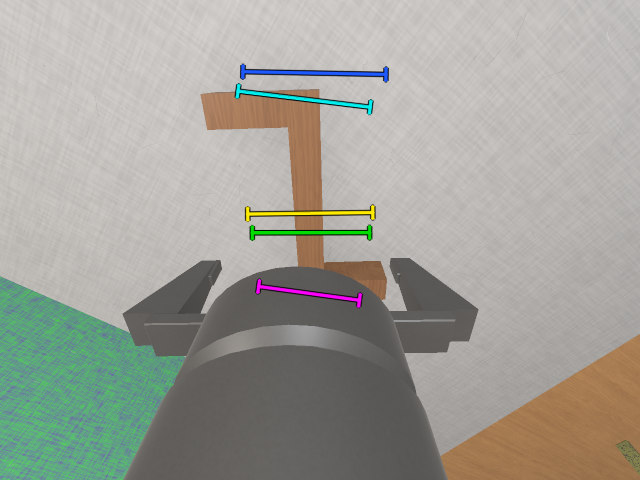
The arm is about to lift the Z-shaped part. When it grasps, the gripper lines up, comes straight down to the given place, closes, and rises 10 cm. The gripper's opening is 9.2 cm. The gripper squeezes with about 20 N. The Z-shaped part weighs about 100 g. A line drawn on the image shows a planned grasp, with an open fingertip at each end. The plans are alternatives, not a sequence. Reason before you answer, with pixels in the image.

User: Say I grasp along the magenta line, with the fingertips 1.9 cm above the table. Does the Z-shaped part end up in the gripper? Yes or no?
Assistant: Open fingertips: (258, 286) and (359, 300)
Way in: clear.
The fingers overlap it by 1.1 cm from their tips.
They only catch its edge, so the first finger pushes it aside.
Answer: No

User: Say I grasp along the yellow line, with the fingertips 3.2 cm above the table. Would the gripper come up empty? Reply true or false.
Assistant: Open fingertips: (247, 214) and (372, 212)
Way in: clear.
Between the pads: nothing. They close 0.2 cm short of it.
Answer: true

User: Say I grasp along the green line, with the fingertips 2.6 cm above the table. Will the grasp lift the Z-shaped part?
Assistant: Open fingertips: (252, 232) and (369, 232)
Way in: clear.
The fingers overlap it by 0.4 cm from their tips.
Width at the pads: 2.0 cm
Once gripped, the pads press on it head-on.
Weight: about 100 g
Center of mass: (308, 206), 1.8 cm horizontally from the middle of where it's gripped
The pads can hold that.
Answer: Yes.
